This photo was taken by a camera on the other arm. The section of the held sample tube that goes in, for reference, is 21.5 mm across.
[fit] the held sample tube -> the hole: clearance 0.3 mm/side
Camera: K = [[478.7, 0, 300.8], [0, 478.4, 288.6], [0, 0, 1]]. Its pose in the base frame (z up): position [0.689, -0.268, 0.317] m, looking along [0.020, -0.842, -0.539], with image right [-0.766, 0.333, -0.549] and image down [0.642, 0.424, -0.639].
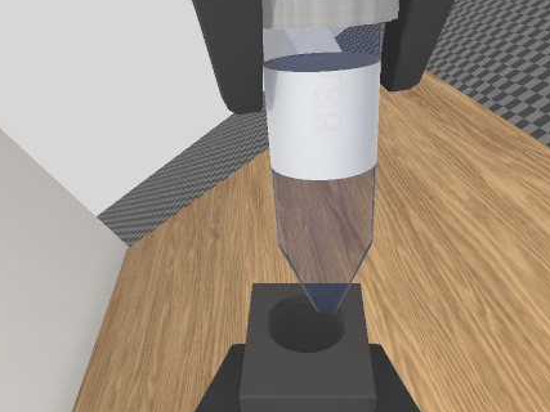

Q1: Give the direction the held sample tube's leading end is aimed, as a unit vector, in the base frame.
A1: [0.51, -0.10, -0.86]
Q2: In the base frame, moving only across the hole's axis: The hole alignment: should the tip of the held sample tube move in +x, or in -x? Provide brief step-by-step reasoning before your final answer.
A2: Move right ≈ -5.1 mm, along [-0.75, 0.37, -0.55]
Move away from the camera ≈ 5.5 mm, along [-0.45, -0.90, 0.00]
x: -5.1 × -0.75 + 5.5 × -0.45 = 1.3 mm
Final answer: +x
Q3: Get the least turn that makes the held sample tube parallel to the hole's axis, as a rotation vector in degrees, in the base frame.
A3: [-7, 0, -4]
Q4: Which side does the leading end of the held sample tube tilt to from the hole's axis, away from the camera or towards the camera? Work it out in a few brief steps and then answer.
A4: If it were straight, the held sample tube would be seen about 46° from end-on
It's seen about 54° from end-on
Its tail end leans 54 - 46 = 8° away from the camera, so its leading end points towards the camera
Final answer: Towards
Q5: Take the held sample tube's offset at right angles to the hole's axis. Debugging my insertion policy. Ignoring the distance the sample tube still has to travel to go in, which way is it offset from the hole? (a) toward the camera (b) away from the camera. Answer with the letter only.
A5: a
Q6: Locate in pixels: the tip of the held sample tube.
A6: (326, 307)
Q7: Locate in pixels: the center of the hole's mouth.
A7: (306, 321)
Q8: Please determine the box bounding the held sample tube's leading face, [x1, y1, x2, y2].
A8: [315, 301, 337, 314]
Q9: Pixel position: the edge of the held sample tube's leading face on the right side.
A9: (337, 307)
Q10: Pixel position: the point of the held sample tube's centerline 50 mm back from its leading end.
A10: (321, 95)
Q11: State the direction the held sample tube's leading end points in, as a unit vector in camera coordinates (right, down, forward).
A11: [0.05, 0.83, 0.56]
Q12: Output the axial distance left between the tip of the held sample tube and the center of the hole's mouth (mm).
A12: 10.7 mm
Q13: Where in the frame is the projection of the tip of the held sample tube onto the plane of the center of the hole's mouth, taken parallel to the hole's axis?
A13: (325, 337)
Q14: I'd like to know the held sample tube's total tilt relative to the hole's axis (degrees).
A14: 8 degrees
